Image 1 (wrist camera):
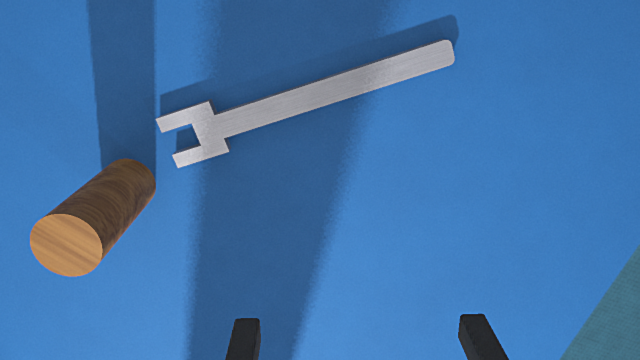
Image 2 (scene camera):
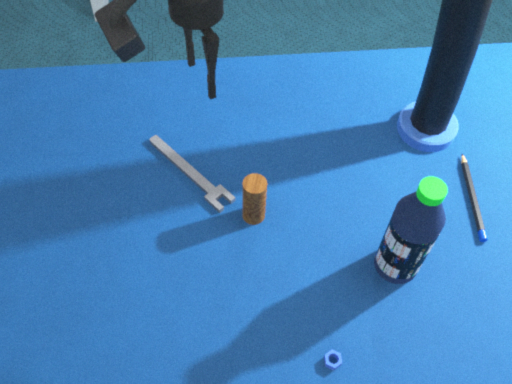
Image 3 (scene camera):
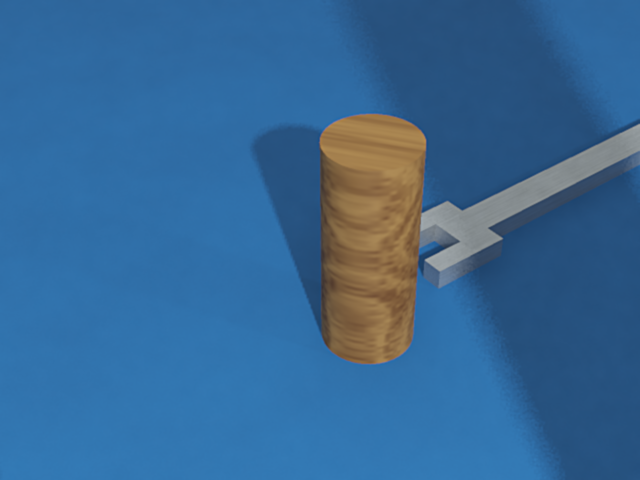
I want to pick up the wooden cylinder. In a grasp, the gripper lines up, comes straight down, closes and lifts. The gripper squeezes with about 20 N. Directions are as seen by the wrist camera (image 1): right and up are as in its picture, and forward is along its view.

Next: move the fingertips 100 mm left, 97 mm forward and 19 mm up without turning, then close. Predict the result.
A finger hits the wooden cylinder on the way in.

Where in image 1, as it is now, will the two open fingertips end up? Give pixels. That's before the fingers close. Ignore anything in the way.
(81, 228) and (196, 226)

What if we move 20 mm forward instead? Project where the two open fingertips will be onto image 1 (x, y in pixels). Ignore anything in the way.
(268, 310) and (440, 307)

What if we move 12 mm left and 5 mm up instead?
(216, 310) and (414, 306)

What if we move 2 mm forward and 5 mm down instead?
(261, 343) and (456, 339)
